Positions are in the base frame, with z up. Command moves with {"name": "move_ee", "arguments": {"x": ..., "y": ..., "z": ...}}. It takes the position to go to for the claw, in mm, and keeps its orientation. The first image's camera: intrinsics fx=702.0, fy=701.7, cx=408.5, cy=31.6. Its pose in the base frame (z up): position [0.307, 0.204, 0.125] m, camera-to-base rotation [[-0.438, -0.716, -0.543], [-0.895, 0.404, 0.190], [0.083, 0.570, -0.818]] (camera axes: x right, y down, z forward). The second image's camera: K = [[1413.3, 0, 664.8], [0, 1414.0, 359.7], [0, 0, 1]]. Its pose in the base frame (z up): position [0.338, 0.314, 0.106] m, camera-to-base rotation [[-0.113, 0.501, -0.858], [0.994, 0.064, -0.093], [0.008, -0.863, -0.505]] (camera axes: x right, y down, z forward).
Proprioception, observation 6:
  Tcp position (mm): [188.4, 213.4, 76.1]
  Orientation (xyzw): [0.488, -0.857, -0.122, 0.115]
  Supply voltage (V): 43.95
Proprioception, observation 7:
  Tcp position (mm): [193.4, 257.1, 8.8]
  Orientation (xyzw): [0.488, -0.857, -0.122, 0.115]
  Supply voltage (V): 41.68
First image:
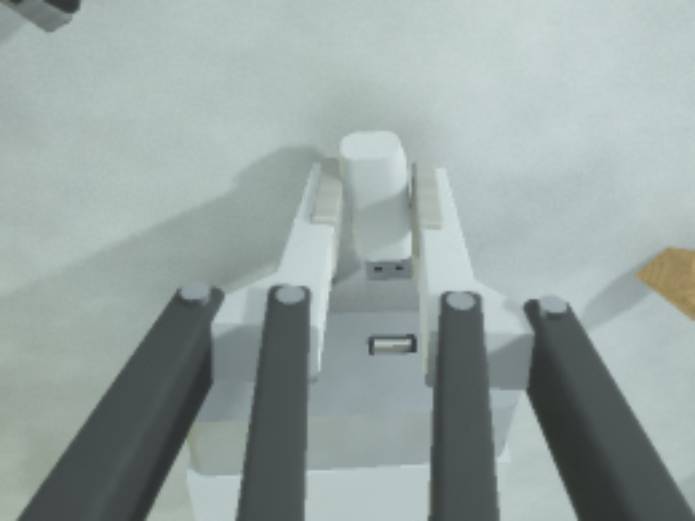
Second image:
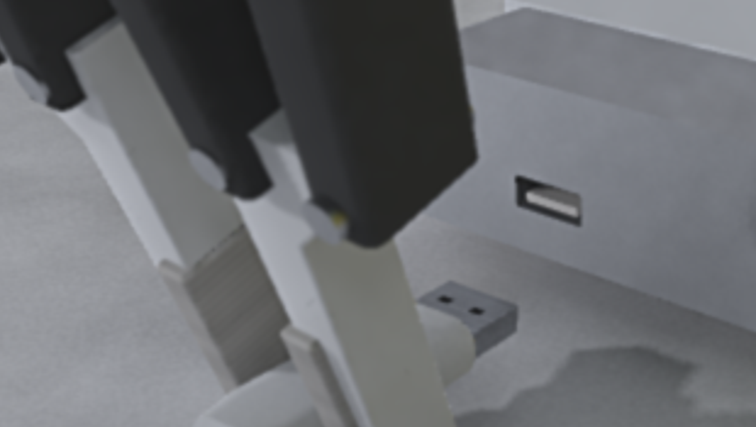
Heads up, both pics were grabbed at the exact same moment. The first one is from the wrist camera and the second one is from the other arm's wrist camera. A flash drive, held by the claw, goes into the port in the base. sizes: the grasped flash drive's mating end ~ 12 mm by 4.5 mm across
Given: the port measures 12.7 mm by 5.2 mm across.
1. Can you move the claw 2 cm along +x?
{"name": "move_ee", "arguments": {"x": 213.4, "y": 257.1, "z": 8.8}}
